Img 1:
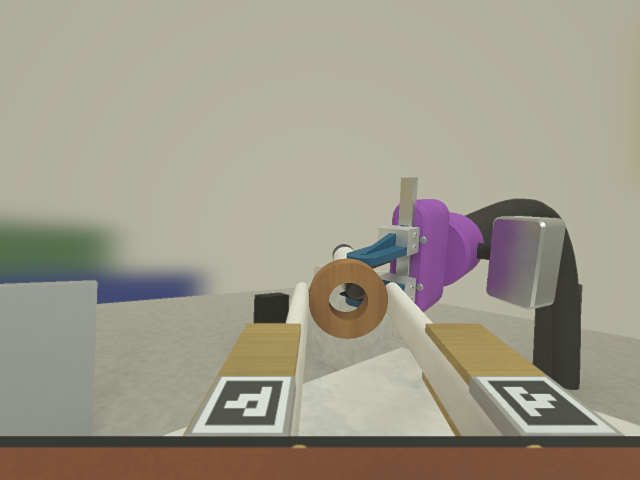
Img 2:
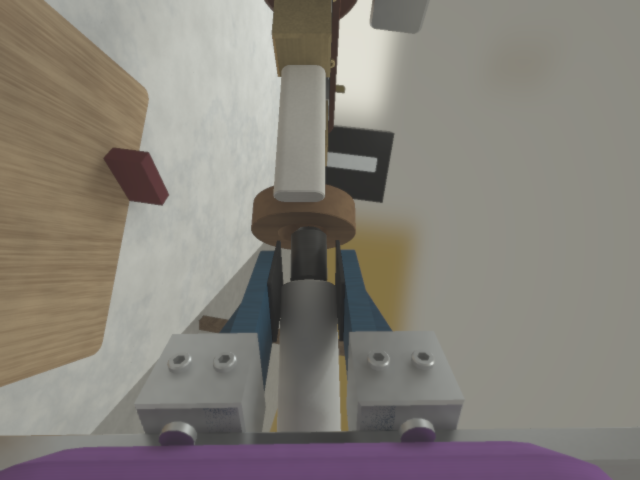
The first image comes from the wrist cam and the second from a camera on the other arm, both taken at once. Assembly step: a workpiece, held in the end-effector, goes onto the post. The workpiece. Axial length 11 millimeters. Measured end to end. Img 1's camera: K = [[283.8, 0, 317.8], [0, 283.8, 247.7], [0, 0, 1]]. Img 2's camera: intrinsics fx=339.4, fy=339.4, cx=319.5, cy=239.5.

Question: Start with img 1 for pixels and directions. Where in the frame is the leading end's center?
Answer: (346, 294)
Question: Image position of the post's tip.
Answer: (357, 289)
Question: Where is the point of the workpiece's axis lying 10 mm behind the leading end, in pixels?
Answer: (348, 301)
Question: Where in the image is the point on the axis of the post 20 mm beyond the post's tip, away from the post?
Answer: (363, 304)
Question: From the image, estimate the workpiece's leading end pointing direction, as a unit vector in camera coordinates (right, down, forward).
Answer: [-0.02, -0.17, 0.98]
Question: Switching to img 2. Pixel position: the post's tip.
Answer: (308, 231)
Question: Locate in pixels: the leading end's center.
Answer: (303, 233)
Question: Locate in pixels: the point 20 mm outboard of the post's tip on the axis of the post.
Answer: (308, 180)
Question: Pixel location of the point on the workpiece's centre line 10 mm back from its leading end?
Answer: (304, 209)
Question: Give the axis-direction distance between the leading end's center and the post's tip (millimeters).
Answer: 1.5
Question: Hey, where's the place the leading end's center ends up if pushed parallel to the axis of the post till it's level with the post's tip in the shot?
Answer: (303, 237)
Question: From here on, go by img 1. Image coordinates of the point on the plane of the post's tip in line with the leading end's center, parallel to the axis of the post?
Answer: (345, 293)
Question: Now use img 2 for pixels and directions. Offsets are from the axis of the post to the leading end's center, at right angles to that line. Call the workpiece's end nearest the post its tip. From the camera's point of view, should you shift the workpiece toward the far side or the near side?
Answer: The near side
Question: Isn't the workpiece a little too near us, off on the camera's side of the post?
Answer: No
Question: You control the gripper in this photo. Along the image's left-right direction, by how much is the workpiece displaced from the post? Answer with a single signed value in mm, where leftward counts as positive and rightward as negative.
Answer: +1.8 mm
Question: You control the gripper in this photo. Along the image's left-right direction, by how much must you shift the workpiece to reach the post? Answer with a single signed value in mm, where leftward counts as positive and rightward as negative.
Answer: -1.8 mm
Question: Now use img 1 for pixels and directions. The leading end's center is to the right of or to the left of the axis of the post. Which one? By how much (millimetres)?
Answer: 6.5 mm left
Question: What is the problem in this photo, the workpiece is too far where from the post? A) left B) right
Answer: A
